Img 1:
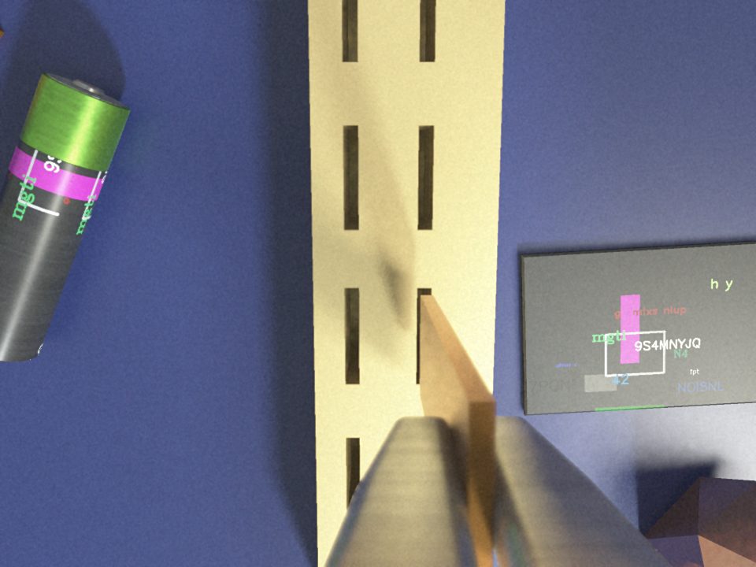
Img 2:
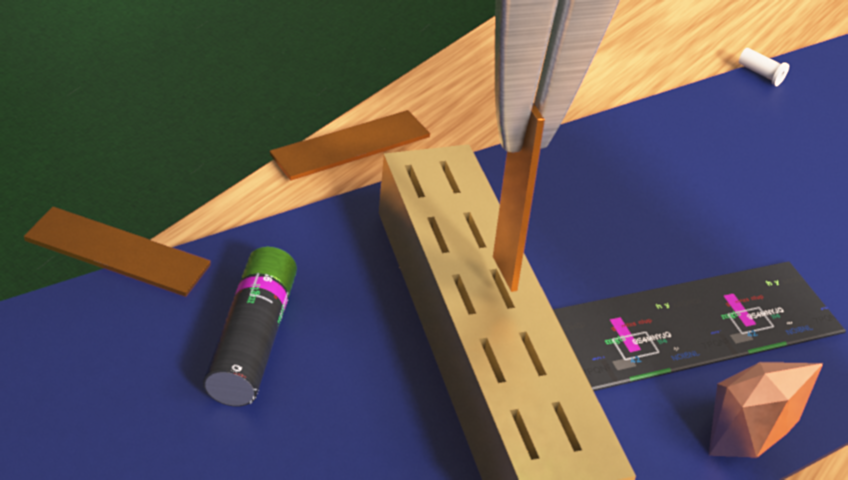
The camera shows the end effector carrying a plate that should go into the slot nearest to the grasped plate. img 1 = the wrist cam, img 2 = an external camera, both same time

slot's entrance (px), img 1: (423, 336)
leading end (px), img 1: (426, 345)
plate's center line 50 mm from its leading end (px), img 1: (450, 418)
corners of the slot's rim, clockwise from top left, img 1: (416, 287), (431, 287), (430, 384), (415, 384)
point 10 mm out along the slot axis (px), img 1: (426, 349)
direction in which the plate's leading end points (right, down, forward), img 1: [0.00, -0.11, 0.99]
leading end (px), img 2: (504, 274)
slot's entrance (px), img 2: (502, 288)
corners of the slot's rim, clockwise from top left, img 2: (489, 269), (496, 268), (515, 307), (507, 308)
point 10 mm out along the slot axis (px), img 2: (505, 270)
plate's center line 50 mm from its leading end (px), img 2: (520, 170)
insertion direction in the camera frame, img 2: [-0.09, 0.74, 0.67]
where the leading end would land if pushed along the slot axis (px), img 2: (502, 288)
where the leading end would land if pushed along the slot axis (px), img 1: (423, 336)
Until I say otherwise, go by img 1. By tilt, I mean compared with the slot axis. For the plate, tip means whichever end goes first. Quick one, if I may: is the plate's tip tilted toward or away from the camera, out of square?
Away
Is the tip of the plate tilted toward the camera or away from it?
away
